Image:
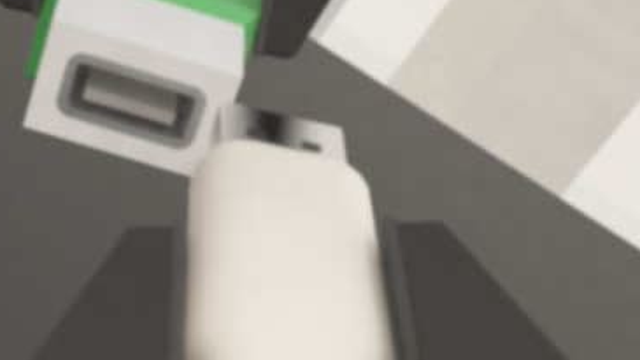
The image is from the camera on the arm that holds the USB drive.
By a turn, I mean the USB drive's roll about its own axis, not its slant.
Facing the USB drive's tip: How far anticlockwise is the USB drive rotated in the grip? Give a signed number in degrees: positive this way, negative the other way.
+16
